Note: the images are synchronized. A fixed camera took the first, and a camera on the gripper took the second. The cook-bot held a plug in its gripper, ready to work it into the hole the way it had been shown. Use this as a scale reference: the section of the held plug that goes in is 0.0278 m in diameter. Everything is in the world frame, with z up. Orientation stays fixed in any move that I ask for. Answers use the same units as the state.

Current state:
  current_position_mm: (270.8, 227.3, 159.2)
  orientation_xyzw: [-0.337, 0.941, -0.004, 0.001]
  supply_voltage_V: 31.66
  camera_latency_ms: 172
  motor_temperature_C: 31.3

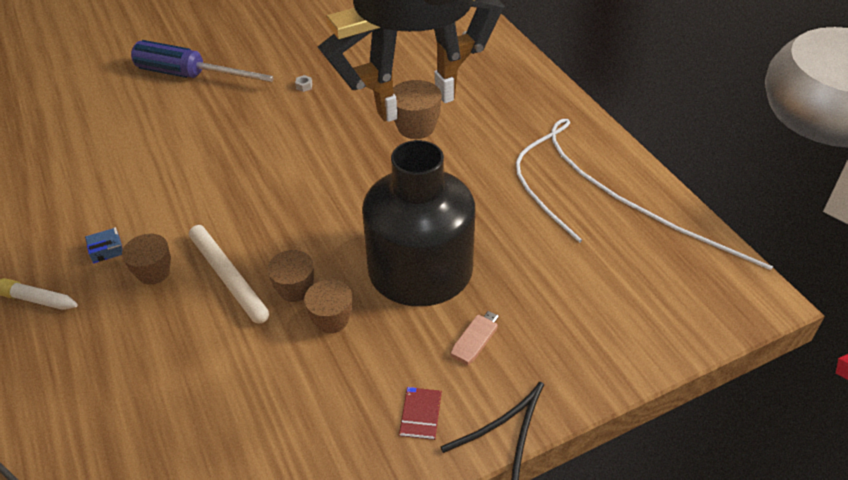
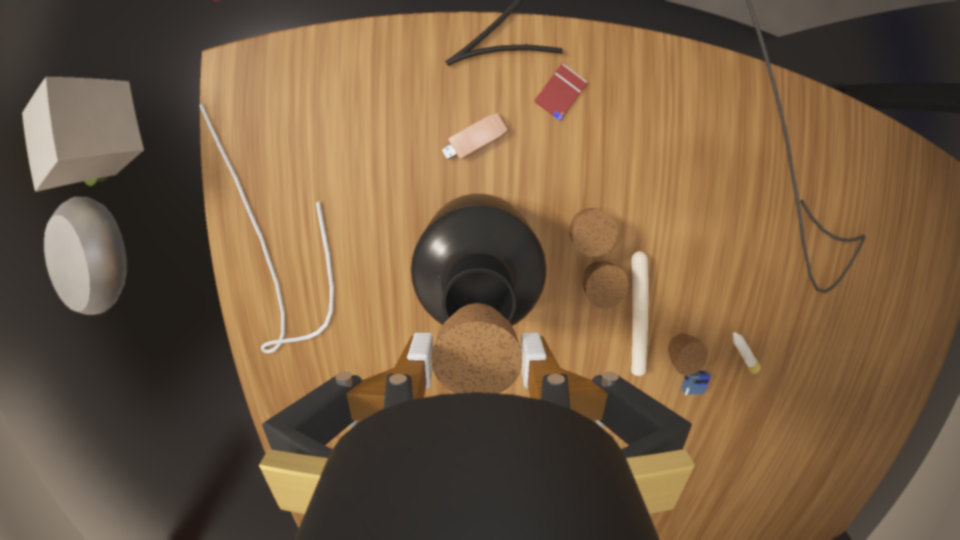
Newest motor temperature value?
31.3 C

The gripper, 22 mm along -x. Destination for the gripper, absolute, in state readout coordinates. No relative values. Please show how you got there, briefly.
Now at (270.8, 227.3, 159.2)
Move by (-22.0, 0.0, 0.0)
x: 270.8 - 22.0 = 248.8
y: 227.3 + 0.0 = 227.3
z: 159.2 + 0.0 = 159.2
So: (248.8, 227.3, 159.2)

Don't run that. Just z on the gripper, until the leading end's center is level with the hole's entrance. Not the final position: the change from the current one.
(0.0, 0.0, -19.8)
